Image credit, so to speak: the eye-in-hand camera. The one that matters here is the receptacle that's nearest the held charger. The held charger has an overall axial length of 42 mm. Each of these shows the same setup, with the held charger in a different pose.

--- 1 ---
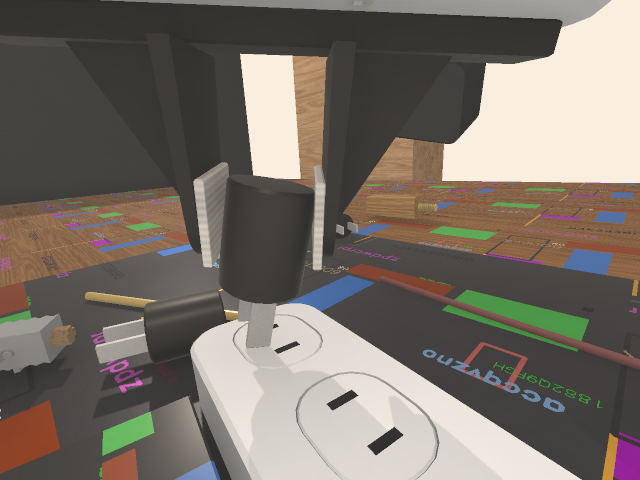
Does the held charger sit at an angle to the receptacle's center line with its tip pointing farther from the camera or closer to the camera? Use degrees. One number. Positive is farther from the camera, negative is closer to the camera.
4
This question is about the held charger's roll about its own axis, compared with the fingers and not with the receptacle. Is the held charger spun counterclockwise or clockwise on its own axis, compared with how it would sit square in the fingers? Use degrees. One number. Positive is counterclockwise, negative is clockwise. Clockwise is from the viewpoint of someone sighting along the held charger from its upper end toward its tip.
21
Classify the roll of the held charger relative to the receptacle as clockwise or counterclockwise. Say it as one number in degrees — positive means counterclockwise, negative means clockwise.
-11
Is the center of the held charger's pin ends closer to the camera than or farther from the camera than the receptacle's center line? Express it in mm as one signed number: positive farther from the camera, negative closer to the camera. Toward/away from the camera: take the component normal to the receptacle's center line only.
-2.5
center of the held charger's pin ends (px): (252, 332)
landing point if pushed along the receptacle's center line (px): (254, 345)
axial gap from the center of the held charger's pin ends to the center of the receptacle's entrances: 4.3 mm

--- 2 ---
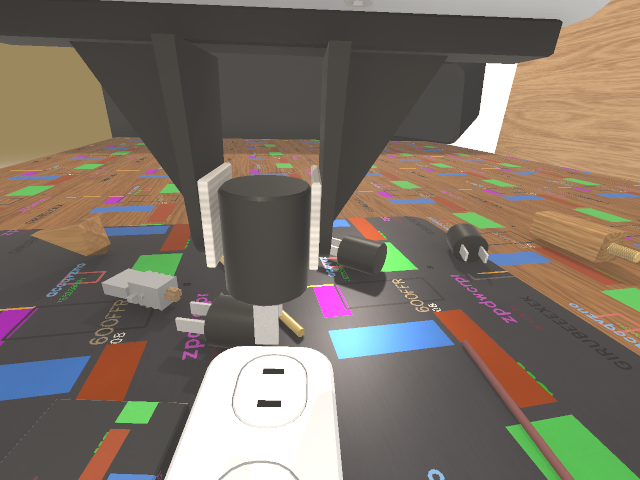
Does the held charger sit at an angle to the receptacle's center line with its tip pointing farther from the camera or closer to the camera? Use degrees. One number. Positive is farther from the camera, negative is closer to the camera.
0
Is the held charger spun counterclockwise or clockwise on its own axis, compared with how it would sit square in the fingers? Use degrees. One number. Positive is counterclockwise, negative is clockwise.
0
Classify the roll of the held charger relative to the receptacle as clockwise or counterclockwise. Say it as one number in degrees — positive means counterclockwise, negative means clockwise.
0
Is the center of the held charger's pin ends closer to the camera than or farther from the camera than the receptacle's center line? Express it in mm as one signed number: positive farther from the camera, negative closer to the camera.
0.0
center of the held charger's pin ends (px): (269, 328)
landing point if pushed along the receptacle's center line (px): (271, 386)
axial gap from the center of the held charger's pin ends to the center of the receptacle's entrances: 23.0 mm

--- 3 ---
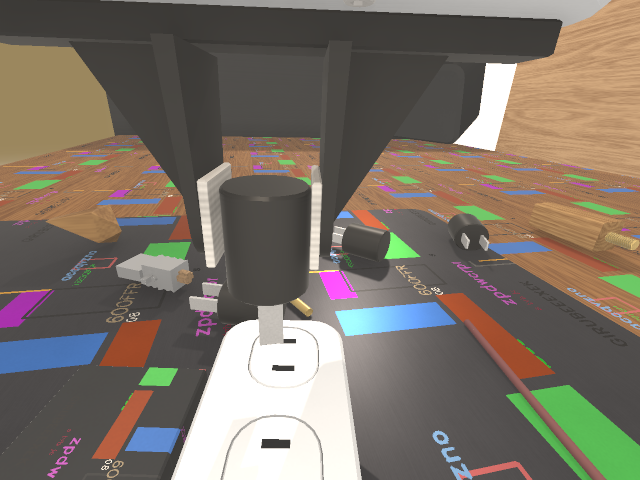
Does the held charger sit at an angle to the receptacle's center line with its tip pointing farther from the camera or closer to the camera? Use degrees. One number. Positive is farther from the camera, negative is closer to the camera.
0
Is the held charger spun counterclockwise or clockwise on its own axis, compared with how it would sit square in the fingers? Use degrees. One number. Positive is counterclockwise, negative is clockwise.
10
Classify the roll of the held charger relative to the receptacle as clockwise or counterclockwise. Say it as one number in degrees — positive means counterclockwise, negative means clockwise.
10
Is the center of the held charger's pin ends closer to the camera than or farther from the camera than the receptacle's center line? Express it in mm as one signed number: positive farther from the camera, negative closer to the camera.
-8.4
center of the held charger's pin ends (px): (269, 328)
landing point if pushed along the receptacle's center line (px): (271, 373)
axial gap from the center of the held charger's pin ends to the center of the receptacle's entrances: 17.6 mm

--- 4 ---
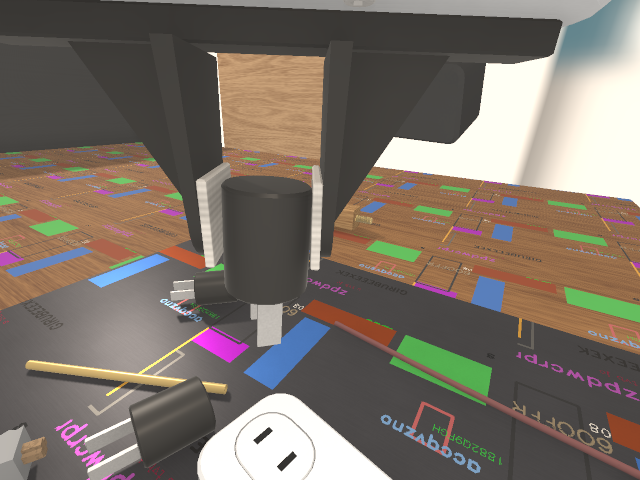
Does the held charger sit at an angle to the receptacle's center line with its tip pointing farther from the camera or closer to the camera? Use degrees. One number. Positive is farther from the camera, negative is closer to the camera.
-2
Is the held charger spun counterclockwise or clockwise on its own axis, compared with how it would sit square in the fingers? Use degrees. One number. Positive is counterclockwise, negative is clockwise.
17
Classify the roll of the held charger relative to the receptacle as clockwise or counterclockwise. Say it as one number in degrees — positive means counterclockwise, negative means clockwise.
-29
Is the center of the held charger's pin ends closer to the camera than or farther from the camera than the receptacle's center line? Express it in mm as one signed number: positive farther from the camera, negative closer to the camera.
2.1
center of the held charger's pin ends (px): (264, 330)
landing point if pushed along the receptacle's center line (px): (269, 442)
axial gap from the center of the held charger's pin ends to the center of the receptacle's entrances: 48.9 mm
